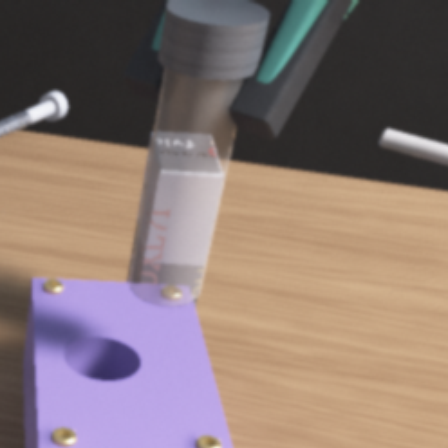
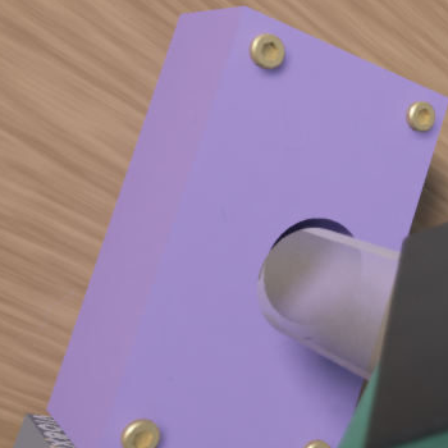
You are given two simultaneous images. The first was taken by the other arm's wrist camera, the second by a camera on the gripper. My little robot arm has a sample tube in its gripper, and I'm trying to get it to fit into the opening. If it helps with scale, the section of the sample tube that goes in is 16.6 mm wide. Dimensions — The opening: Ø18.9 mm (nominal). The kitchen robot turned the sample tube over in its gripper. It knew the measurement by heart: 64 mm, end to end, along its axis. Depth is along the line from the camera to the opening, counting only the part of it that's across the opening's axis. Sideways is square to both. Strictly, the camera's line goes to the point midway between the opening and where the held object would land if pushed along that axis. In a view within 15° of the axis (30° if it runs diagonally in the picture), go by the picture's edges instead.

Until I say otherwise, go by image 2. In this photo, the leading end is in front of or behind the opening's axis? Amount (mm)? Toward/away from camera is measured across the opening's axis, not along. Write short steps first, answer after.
Image 2: leading end at (306, 281), opening at (314, 271)
Image 1: leading end at (163, 290), opening at (102, 358)
Let g be the gap along the axis, d the offset away from image 2's camera, and s the offset downward in image 2
s ≈ 2.0 mm
In image 2 it looks -0.5 mm out along the axis: 0.49 g + 0.87 d - 0.01 s = -0.5
In image 1 it looks 17.7 mm out along the axis: 0.83 g - 0.03 d + 0.56 s = 17.7
Solving: g = 19.6 mm, d = -11.6 mm
Answer: 11.6 mm in front
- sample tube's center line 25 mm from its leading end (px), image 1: (182, 192)
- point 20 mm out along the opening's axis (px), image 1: (113, 288)
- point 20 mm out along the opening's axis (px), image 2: (374, 294)
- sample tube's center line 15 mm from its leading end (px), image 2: (357, 303)
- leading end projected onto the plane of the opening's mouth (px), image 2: (252, 259)
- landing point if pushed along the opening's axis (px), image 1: (150, 359)

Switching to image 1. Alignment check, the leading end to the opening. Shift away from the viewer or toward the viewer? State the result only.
toward
